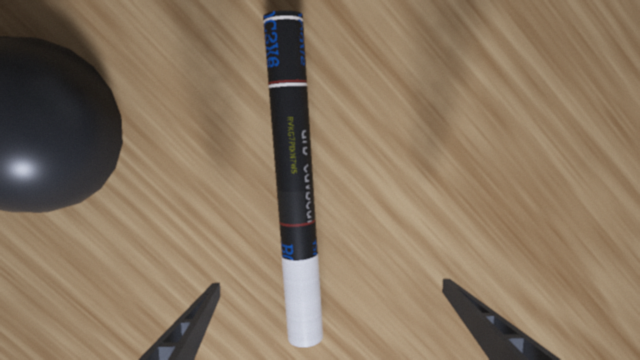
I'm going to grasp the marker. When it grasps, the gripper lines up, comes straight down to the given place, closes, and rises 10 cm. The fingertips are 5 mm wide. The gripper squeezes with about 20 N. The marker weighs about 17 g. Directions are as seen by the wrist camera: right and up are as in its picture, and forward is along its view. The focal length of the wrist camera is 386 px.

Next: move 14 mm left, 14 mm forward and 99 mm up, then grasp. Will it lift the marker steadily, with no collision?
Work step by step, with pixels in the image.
Open fingertips: (194, 33) and (397, 35)
Their height above the table: 6 mm
Way in: clear.
The fingers overlap it by 10 mm from their tips.
Width at the pads: 15 mm
Once gripped, the pads press on it head-on.
Weight: about 17 g
Center of mass: (295, 188), 64 mm horizontally from the middle of where it's gripped
The pads can hold that.
Answer: Yes.
